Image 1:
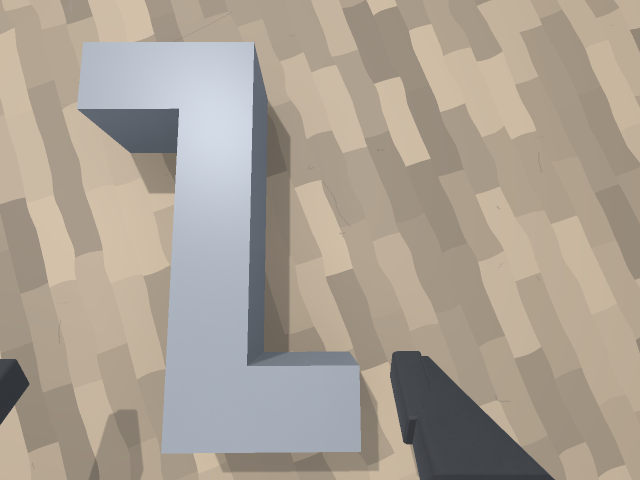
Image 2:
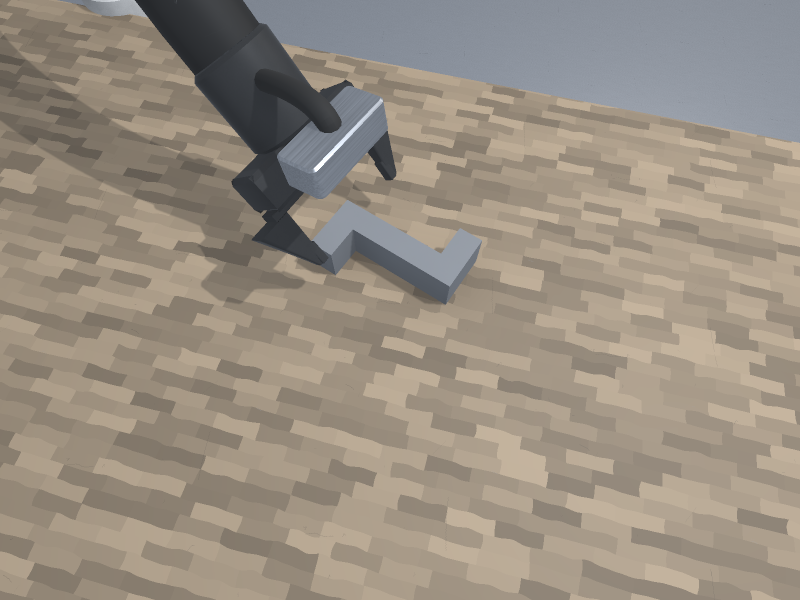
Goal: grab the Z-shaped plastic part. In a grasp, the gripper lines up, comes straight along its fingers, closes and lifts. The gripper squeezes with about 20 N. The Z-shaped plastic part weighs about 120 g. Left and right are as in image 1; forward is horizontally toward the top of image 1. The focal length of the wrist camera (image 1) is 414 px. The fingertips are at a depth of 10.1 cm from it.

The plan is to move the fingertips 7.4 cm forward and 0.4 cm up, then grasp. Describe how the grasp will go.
The fingers miss it, and close on air.

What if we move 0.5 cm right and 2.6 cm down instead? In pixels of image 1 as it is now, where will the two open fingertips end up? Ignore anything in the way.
(98, 358) and (390, 352)

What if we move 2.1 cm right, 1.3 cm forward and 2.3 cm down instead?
(152, 314) and (445, 309)
